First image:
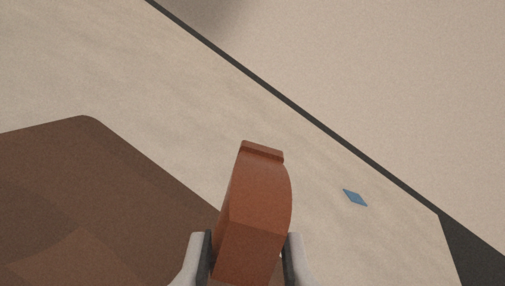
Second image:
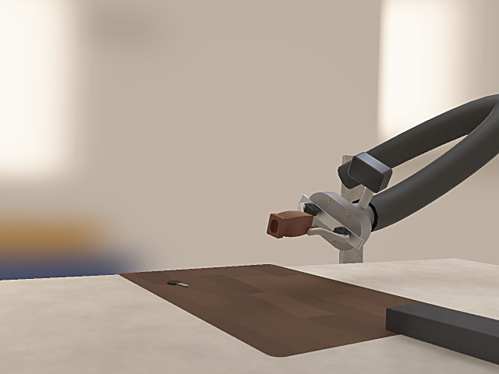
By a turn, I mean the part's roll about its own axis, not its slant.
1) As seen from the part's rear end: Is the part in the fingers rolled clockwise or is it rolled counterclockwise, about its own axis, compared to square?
Clockwise
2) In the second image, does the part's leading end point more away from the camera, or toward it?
Toward
